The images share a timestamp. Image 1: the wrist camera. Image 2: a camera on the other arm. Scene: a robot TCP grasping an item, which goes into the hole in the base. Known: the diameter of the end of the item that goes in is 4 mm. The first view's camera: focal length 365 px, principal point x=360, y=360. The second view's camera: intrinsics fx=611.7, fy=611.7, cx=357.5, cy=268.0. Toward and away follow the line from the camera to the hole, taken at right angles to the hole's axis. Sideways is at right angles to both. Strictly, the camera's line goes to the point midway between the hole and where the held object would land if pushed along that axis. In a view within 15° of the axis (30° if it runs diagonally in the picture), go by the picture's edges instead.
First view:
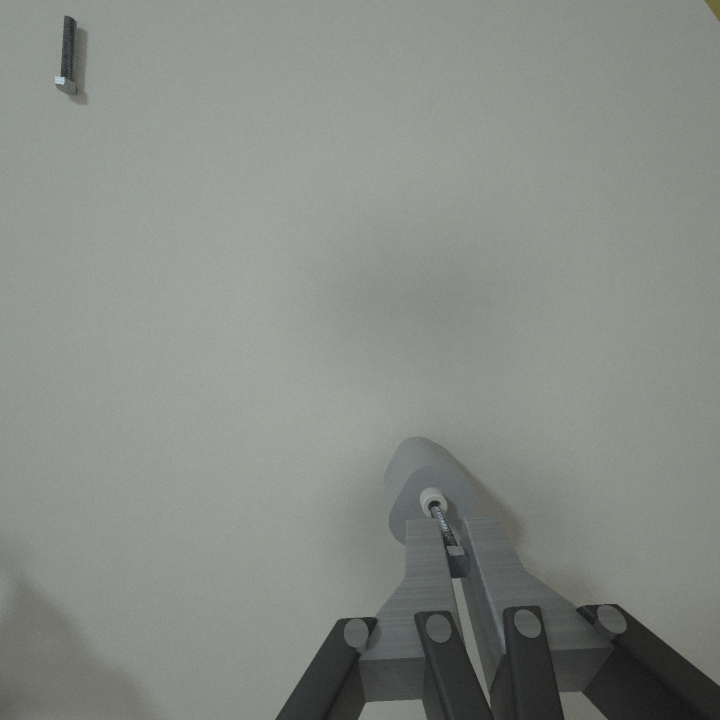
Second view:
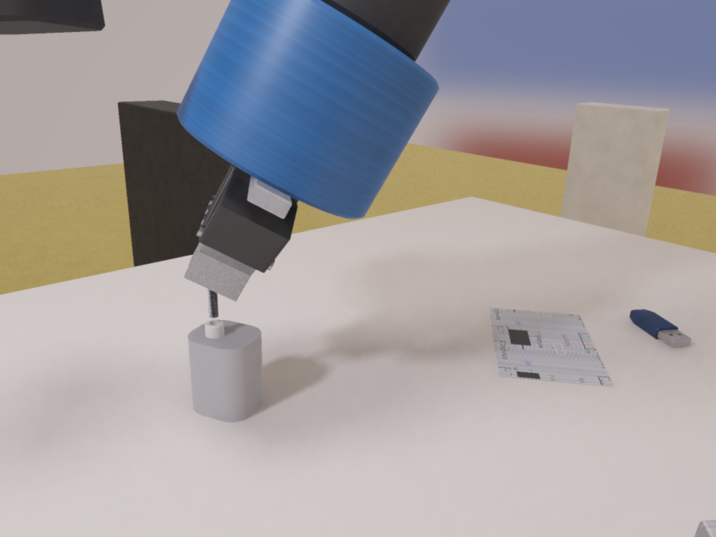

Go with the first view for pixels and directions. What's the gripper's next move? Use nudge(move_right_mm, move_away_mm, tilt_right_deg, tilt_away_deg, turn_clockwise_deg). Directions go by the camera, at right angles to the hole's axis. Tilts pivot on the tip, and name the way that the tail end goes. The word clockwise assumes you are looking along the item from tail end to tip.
nudge(0.1, 0.0, 0, 0, 0)
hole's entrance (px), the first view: x=435, y=507
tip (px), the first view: x=436, y=511
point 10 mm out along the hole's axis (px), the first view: x=441, y=523
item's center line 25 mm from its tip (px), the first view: x=456, y=563
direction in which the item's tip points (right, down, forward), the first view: [0.02, -0.07, 1.00]
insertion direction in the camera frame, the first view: [0.02, -0.07, 1.00]
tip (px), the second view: x=214, y=316
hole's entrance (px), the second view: x=214, y=322
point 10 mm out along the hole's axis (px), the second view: x=213, y=300
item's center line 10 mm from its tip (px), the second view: x=212, y=294
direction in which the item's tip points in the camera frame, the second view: [-0.03, 0.94, 0.34]
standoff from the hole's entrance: 3 mm
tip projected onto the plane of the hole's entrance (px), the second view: x=214, y=322
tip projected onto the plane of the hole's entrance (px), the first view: x=434, y=507
